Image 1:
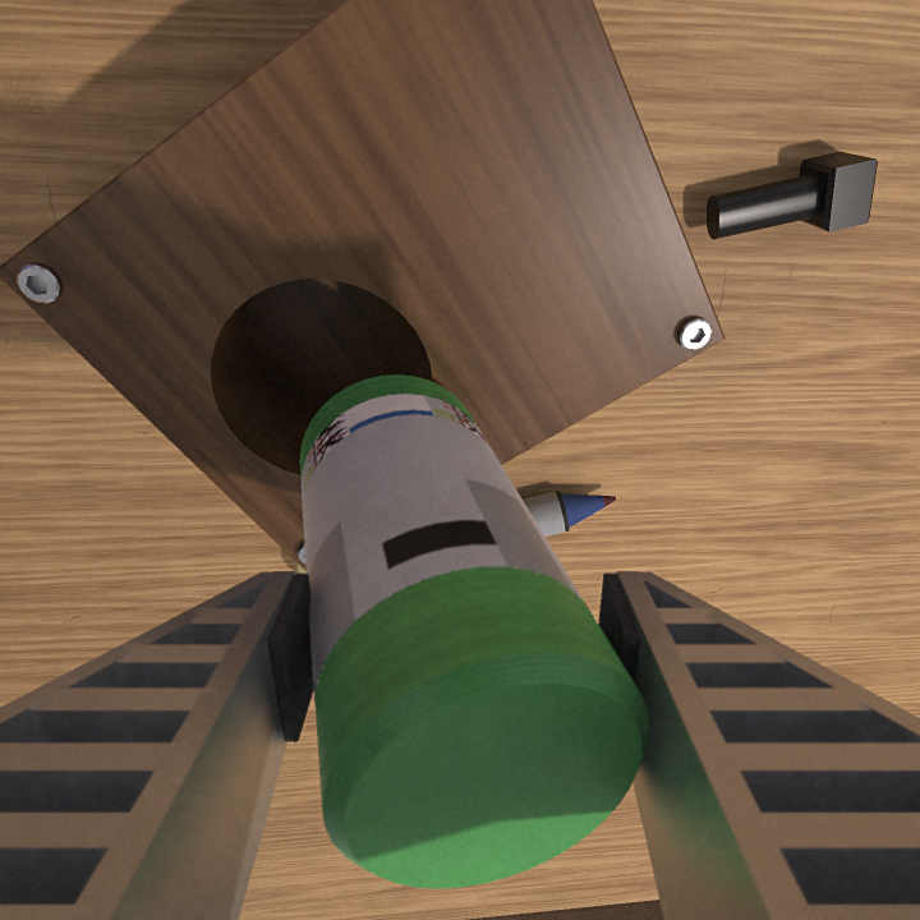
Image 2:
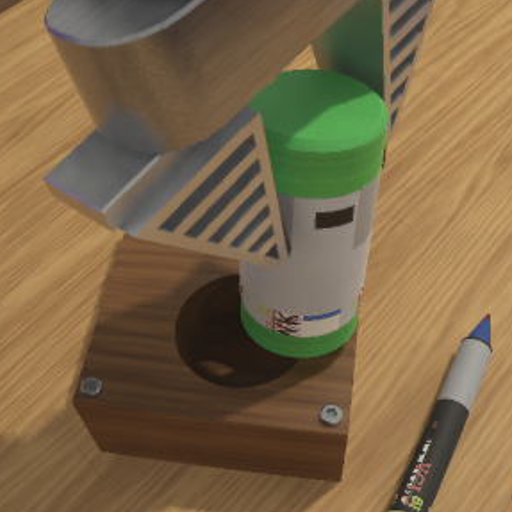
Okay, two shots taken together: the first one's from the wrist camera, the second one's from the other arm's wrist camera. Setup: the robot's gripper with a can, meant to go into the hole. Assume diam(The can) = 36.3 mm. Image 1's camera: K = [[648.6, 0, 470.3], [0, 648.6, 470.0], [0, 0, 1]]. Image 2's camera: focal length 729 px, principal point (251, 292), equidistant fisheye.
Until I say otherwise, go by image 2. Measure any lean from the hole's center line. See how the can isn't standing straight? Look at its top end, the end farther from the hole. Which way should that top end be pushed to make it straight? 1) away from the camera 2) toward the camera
2

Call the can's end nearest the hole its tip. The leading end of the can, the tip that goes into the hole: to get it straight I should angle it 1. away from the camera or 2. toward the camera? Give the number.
1

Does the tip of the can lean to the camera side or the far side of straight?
It leans to the camera side, by 8°.

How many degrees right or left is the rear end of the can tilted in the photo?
4° right.

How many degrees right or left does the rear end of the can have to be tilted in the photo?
4° left.

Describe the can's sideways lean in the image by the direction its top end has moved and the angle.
Right, 4°

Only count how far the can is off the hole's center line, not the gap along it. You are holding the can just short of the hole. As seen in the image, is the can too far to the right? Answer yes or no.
Yes
